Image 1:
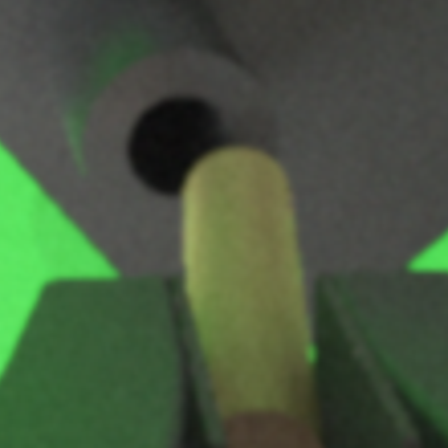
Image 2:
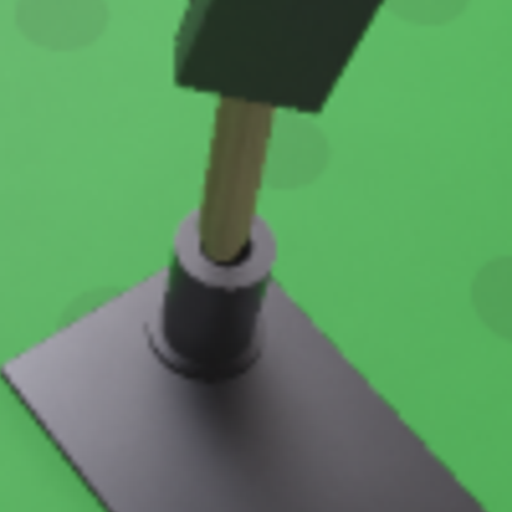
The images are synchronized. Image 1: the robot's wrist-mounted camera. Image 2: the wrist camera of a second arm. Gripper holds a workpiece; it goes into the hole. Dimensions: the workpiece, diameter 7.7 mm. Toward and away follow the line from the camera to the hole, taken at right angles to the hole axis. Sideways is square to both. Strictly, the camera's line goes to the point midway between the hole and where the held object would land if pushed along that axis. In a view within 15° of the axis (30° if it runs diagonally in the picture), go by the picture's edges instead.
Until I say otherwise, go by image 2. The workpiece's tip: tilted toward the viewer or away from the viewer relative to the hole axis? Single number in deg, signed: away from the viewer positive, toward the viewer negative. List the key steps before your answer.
If it were straight, the workpiece would be seen about 34° from end-on
It's seen about 43° from end-on
Its rear end leans 43 - 34 = 9° away from the viewer, so its tip points toward the viewer
Answer: -9
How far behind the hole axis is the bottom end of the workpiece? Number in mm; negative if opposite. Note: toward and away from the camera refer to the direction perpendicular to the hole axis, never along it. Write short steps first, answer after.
Image 2: tip at (220, 249), hole at (225, 244)
Image 1: tip at (236, 177), hole at (179, 146)
Let g be the gap along the axis, d the offset away from image 2's camera, and s the offset to the right in image 2
s ≈ -0.7 mm
In image 2 it looks -0.8 mm out along the axis: 0.56 g + 0.83 d = -0.8
In image 1 it looks 4.0 mm out along the axis: 0.34 g - 0.56 d - 0.75 s = 4.0
Solving: g = 4.1 mm, d = -3.7 mm
Answer: -3.7
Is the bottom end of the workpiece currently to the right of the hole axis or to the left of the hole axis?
left
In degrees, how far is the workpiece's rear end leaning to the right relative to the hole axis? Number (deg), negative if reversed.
-2
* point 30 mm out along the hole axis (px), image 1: (253, 285)
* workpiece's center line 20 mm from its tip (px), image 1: (243, 273)
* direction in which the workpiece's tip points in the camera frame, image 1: [0.06, -0.37, 0.93]
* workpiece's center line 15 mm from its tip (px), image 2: (233, 176)
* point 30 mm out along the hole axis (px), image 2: (255, 119)
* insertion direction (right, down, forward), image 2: [-0.01, 0.54, 0.84]
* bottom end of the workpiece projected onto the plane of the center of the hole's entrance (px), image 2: (216, 264)
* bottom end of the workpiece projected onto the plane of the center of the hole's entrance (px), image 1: (226, 161)
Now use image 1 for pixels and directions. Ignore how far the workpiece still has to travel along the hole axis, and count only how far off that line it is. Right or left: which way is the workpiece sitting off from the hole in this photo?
right
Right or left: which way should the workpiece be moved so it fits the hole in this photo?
left
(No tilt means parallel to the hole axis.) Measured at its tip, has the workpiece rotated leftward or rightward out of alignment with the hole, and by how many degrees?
Rightward, 8°
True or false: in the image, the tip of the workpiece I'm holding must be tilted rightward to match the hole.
False
